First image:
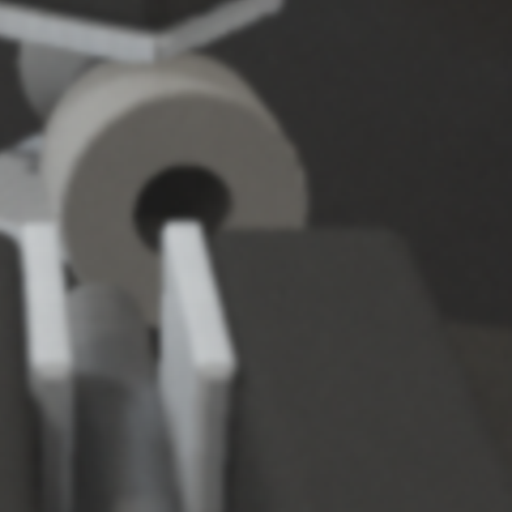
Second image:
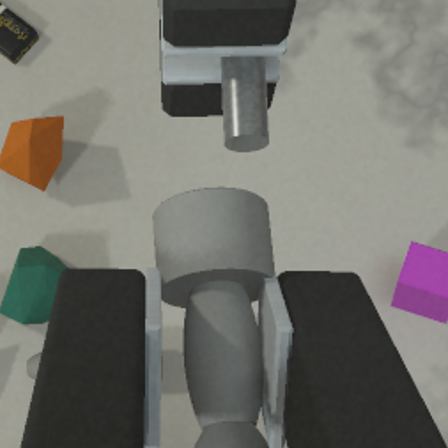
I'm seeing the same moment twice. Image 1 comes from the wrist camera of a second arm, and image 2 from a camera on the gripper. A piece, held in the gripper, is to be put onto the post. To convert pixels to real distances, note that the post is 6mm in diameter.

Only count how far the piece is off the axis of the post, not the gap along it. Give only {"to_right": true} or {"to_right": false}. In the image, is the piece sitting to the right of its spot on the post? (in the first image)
{"to_right": true}
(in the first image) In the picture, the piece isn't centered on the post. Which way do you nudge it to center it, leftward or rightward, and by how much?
Leftward, 7 mm
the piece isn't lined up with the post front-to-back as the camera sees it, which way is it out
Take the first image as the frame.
forward, toward the camera
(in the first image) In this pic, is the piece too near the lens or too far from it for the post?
Too near
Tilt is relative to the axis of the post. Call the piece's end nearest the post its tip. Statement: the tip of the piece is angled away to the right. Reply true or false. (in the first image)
true
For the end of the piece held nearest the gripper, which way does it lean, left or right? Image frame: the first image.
left
